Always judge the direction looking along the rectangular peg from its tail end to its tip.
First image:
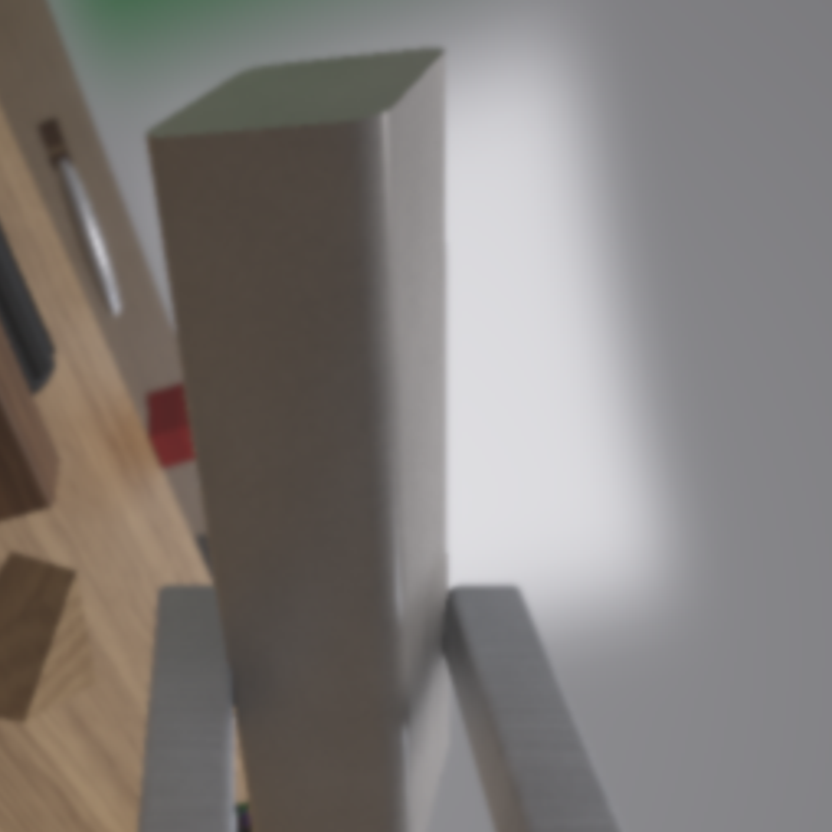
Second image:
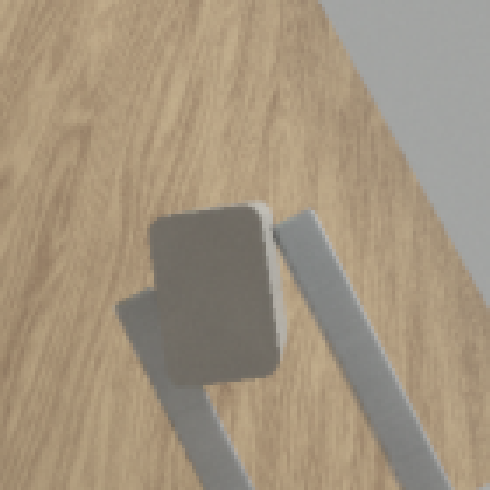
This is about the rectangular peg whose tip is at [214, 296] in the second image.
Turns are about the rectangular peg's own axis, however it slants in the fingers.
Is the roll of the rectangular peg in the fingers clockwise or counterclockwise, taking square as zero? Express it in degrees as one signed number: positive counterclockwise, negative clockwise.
+19

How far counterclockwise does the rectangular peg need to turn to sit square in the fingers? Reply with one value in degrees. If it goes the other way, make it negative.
-19
